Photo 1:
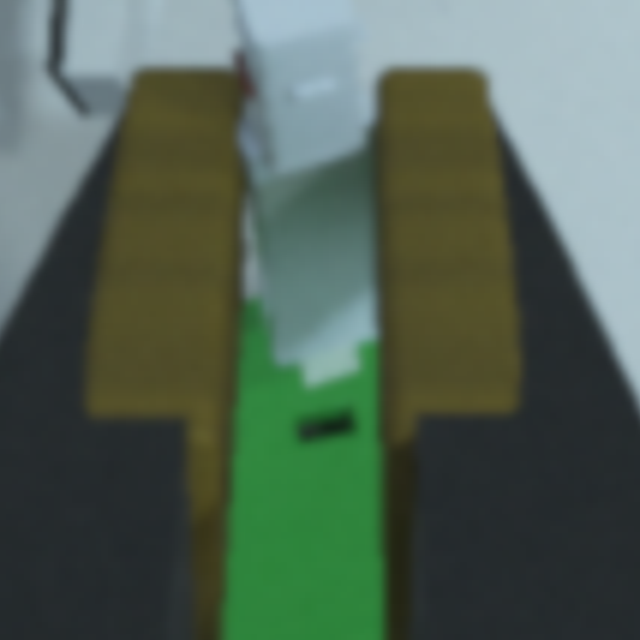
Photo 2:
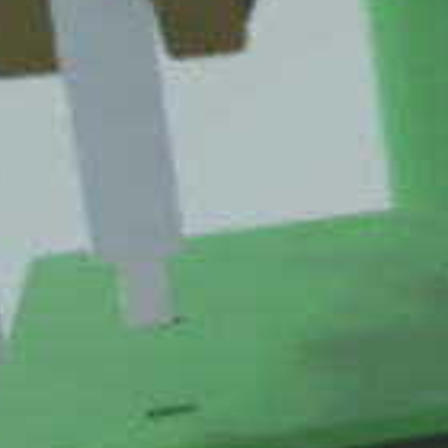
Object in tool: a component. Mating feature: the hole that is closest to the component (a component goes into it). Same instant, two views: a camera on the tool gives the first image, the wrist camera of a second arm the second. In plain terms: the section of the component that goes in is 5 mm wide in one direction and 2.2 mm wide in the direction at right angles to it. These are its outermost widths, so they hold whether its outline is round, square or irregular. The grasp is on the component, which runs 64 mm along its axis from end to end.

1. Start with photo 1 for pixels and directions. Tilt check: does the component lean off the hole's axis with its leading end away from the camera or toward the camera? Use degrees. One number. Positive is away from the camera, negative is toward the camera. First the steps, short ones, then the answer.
Leading end at [328, 368]
50 mm back along its center line: [302, 97]
If it were straight, that would be at [318, 113]
The difference has a component of 17.0 px away from the camera
At about 12.14 px/mm, that's 17.0 / 12.14 = 1.4 mm
Its tail end leans asin(1.4 / 50) = 2° that way, so its leading end points toward the camera
So: -2
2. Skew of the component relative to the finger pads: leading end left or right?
right
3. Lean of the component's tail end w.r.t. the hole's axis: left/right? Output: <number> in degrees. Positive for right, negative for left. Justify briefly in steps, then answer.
Leading end at [328, 368]
50 mm back along its center line: [302, 97]
If it were straight, that would be at [318, 113]
The difference has a component of 14.7 px left
At about 13.73 px/mm, that's 14.7 / 13.73 = 1.1 mm
Its tail end leans asin(1.1 / 50) = 1° that way, so its leading end points right
So: -1
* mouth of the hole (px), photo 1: [325, 423]
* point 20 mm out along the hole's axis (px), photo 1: [321, 344]
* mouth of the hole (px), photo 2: [171, 410]
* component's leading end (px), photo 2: [149, 323]
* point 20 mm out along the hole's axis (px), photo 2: [142, 238]
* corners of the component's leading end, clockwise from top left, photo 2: [125, 324], [170, 317], [172, 322], [127, 329]
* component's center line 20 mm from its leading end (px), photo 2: [121, 143]
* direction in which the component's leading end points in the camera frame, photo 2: [0.07, 0.94, 0.34]
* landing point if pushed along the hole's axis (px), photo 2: [164, 414]
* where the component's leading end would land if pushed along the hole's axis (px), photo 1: [330, 409]
